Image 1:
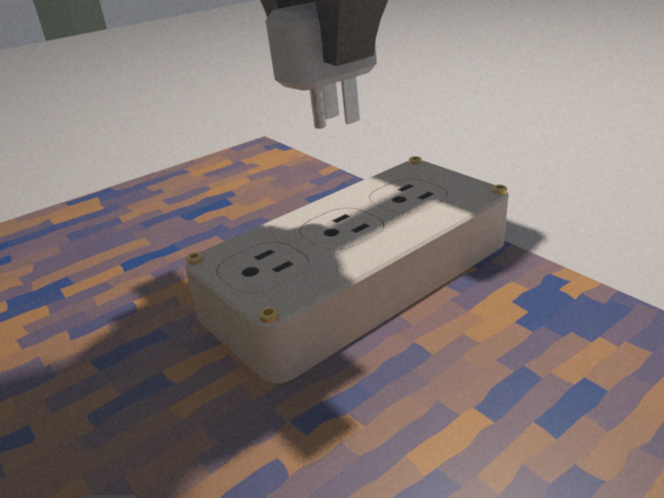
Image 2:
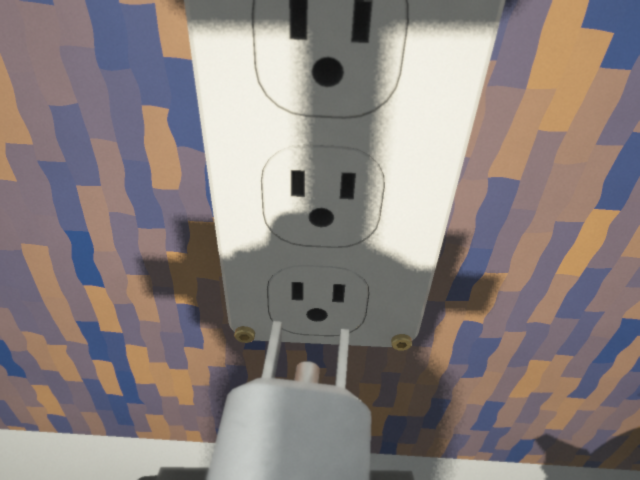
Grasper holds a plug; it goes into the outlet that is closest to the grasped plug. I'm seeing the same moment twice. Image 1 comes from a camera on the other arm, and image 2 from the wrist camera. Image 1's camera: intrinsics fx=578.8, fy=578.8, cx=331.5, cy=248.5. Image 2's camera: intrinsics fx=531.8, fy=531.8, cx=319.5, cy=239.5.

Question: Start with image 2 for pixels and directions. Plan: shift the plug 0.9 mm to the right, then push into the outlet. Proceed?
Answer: No. Tilt the plug's rear end 4° to the right, pivoting on its leading end. Then make that move, and push it straight in.
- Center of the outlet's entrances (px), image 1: (341, 227)
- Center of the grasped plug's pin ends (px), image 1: (332, 123)
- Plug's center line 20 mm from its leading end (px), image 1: (326, 71)
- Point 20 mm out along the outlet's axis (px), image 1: (338, 185)
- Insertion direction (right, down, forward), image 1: [0.07, 0.85, 0.52]
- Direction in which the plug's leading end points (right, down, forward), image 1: [0.11, 0.87, 0.48]
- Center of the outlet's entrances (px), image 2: (322, 200)
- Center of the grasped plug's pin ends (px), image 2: (309, 349)
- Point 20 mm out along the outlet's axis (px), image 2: (319, 254)
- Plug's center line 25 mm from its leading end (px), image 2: (292, 476)
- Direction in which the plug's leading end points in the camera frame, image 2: [0.10, -0.68, 0.73]
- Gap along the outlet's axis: 46.5 mm
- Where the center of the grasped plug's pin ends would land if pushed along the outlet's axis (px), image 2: (318, 201)
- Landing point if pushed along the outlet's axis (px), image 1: (339, 227)
